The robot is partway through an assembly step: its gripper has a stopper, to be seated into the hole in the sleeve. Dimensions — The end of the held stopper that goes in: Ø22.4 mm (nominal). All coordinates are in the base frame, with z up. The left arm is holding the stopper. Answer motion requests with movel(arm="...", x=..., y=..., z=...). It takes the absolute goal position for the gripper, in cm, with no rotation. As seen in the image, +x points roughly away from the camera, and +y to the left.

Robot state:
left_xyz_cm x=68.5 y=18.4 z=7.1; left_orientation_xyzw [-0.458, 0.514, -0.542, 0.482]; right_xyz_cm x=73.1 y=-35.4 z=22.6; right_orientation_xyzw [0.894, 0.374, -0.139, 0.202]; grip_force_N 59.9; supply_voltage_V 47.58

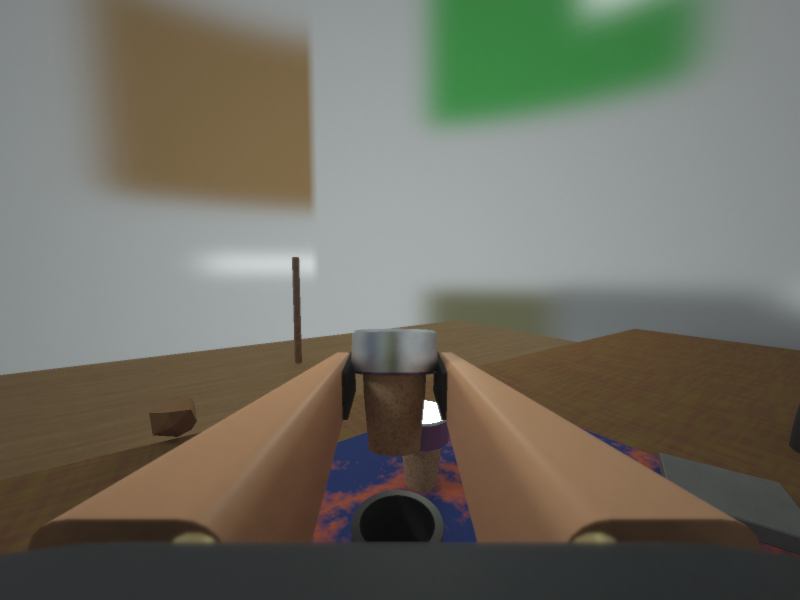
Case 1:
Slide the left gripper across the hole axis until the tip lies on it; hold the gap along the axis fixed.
movel(arm="left", x=66.9, y=18.5, z=7.1)
